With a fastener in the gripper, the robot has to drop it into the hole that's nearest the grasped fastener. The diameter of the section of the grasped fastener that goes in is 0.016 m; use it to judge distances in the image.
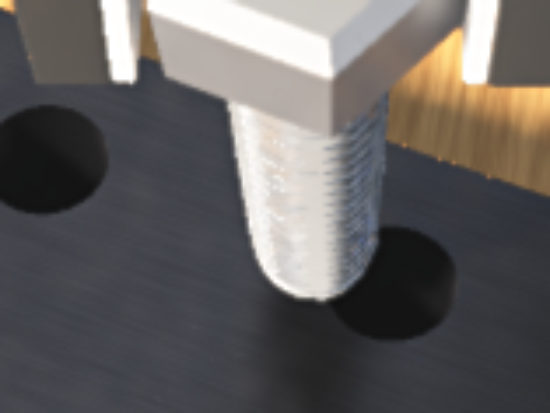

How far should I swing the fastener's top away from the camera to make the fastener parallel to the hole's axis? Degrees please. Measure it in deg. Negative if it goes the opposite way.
19
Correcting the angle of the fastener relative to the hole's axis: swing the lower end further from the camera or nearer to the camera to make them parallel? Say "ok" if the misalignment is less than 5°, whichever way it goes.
nearer
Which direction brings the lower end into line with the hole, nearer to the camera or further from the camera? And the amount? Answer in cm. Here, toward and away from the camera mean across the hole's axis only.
0.13 cm nearer
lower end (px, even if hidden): x=314, y=236
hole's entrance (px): x=391, y=283
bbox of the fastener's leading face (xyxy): [258, 176, 371, 295]
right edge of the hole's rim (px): x=458, y=286
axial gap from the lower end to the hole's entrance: 0.65 cm
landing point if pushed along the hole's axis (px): x=314, y=270
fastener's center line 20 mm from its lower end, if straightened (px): x=316, y=109
